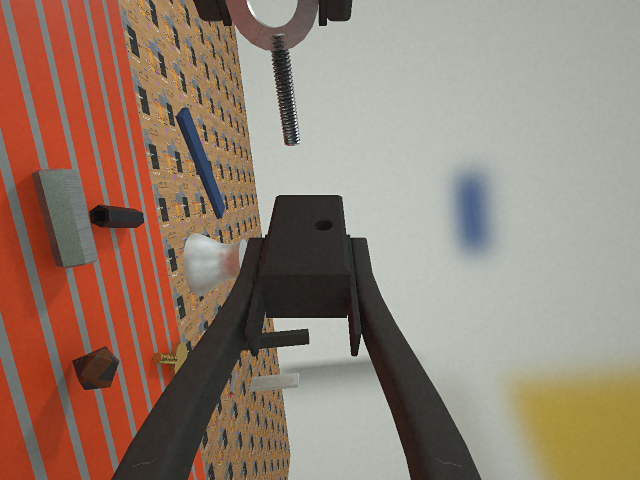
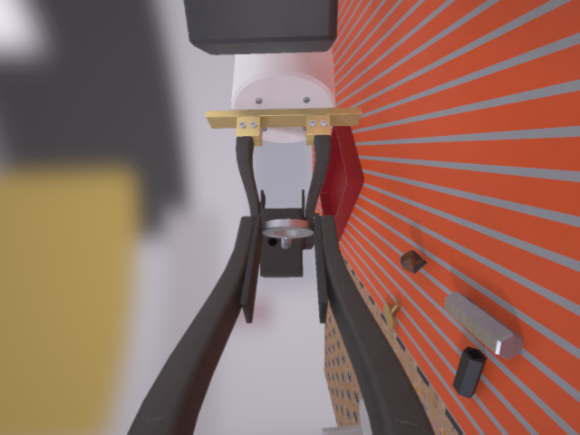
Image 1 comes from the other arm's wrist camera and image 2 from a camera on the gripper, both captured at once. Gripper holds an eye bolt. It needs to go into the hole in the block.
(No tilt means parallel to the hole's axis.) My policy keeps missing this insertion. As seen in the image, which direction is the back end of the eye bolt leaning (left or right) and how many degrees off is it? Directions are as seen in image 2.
Right, 4 degrees
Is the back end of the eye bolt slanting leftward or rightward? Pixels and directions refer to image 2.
It slants rightward.
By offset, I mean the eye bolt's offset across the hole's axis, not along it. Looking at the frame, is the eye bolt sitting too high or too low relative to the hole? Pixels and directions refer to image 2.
Too low
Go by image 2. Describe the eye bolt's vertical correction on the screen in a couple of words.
Move it up
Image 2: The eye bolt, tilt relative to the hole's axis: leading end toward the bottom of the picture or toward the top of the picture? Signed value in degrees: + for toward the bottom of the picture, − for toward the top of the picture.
0
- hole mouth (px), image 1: [323, 224]
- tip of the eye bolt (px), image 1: [292, 143]
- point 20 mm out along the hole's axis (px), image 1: [323, 168]
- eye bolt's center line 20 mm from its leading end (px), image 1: [282, 66]
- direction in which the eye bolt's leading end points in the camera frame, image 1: [0.07, 0.77, 0.63]
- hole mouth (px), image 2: [272, 241]
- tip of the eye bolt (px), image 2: [285, 244]
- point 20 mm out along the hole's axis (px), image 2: [269, 234]
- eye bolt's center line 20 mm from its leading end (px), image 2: [286, 236]
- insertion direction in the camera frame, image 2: [0.03, 0.26, 0.96]
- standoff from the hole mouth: 25 mm
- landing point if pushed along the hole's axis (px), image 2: [287, 251]
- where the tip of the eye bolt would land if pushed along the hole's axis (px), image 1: [296, 214]
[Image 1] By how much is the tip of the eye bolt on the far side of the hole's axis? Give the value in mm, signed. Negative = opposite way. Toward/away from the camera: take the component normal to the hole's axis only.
+7
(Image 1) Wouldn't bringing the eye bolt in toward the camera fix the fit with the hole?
Yes
